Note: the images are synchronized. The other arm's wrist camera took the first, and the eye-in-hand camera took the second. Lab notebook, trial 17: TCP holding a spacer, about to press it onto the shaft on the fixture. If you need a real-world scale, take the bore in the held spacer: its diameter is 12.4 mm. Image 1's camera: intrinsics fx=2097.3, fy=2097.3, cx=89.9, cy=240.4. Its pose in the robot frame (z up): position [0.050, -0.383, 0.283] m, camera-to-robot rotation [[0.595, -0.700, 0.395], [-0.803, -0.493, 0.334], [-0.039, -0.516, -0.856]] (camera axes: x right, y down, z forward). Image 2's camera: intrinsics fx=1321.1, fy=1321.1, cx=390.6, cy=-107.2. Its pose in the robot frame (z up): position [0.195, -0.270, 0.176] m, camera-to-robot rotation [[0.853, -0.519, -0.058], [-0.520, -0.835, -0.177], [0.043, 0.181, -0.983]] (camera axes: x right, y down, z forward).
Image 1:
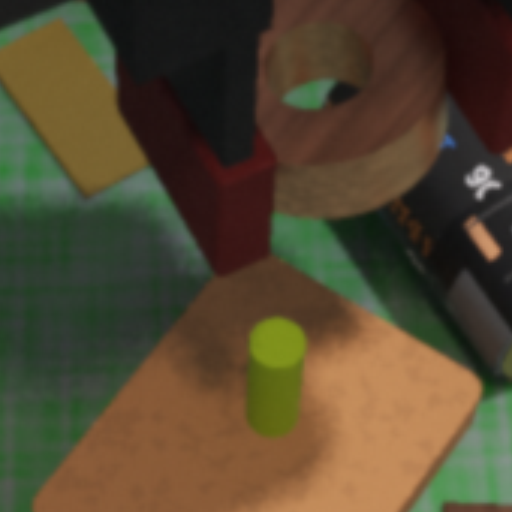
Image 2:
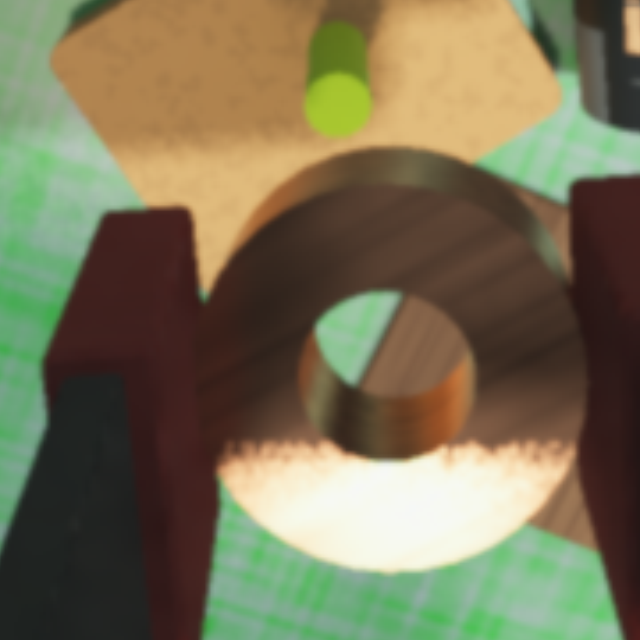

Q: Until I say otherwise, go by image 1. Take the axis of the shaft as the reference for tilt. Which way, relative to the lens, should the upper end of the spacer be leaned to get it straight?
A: Toward the lens
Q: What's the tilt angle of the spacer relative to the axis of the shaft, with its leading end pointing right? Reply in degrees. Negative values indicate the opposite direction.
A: 7.7
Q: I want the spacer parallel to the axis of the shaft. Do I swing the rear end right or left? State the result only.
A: right
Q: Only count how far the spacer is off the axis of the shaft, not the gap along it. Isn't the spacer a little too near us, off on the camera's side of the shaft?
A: No
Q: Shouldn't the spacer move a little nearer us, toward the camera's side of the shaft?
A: Yes
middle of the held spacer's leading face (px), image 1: (325, 121)
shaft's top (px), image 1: (277, 342)
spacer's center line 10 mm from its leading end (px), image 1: (318, 67)
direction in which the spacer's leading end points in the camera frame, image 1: [0.17, 0.56, 0.81]
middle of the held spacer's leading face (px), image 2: (394, 320)
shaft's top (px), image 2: (338, 105)
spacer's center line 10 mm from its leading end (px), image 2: (387, 376)
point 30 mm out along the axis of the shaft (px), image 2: (339, 214)
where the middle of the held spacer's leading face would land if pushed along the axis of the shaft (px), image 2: (374, 102)
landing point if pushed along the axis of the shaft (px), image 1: (304, 330)
